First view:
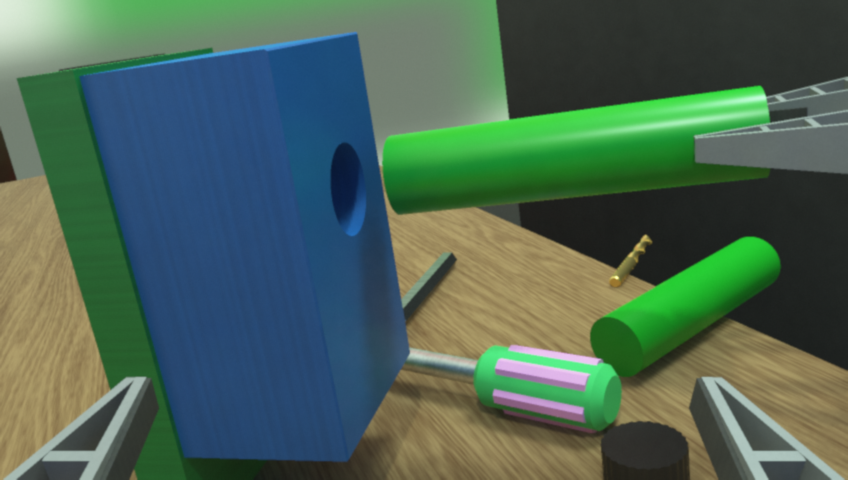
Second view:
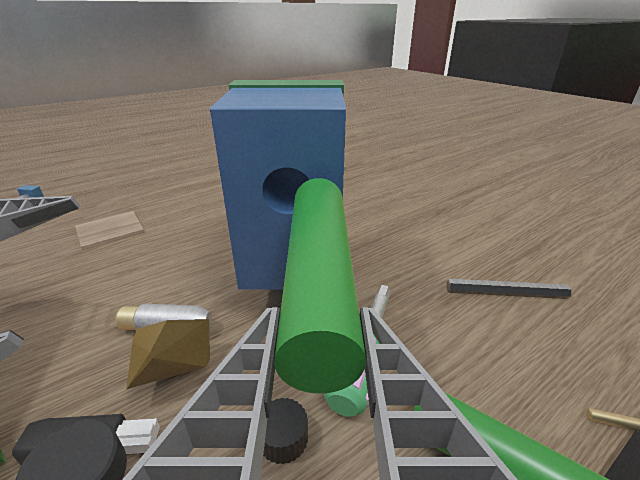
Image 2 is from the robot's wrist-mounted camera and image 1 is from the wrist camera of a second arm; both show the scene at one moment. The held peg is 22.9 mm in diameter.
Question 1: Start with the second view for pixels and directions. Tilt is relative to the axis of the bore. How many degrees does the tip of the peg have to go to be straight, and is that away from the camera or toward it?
2°, toward the camera

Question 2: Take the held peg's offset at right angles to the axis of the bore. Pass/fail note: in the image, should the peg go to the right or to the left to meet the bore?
To the left
